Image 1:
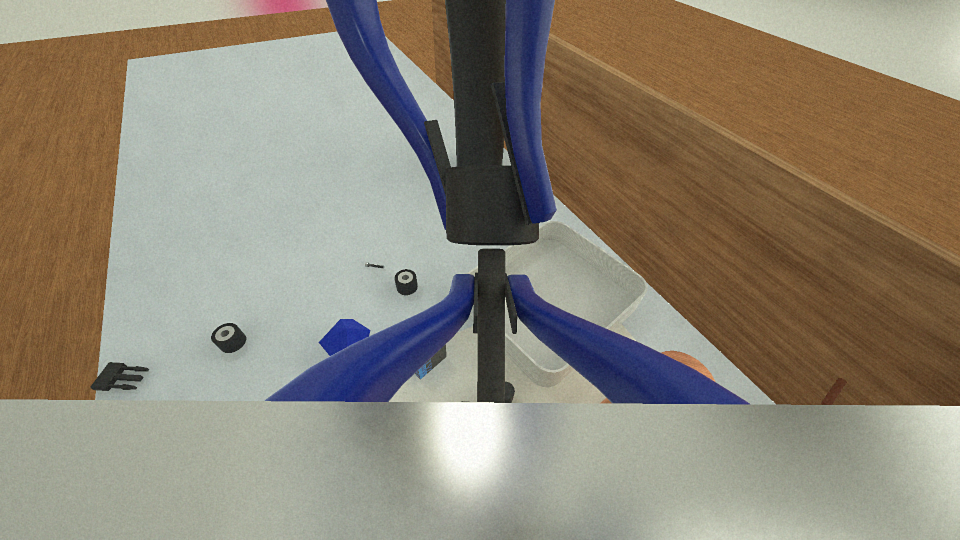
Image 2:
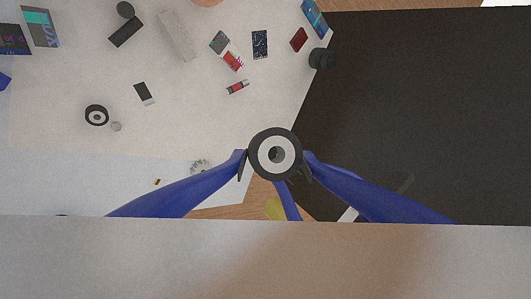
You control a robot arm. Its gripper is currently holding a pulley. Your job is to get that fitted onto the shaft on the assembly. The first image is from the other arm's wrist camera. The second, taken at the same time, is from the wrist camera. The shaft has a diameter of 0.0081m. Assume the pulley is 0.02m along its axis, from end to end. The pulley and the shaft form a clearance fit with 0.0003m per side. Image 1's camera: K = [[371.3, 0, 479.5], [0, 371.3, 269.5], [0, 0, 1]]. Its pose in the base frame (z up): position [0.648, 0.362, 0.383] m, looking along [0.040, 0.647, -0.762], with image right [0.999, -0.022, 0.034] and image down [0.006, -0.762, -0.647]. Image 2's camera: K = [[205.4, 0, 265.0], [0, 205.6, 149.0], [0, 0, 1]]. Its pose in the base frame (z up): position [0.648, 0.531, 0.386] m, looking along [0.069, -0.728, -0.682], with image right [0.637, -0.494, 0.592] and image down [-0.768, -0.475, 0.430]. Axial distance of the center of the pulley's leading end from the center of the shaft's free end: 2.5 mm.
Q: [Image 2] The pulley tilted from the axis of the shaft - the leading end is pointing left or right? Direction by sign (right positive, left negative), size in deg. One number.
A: -8
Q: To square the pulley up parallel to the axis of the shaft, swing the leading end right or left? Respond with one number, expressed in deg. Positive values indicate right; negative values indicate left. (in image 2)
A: +8
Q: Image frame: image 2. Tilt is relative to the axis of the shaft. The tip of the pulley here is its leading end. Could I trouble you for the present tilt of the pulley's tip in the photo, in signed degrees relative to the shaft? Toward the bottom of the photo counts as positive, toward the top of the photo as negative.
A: -7°
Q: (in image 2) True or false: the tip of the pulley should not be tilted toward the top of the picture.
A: True
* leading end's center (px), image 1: (492, 240)
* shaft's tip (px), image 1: (491, 249)
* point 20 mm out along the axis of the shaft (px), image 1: (492, 181)
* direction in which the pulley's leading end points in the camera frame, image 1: [0.00, 0.98, 0.18]
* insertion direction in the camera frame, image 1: [-0.01, 1.00, -0.01]
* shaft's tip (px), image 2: (270, 153)
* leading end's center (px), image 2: (270, 152)
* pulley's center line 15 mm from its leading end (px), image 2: (274, 153)
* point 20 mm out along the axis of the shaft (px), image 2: (271, 150)
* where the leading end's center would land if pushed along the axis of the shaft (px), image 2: (270, 152)
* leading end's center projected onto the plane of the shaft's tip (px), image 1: (492, 249)
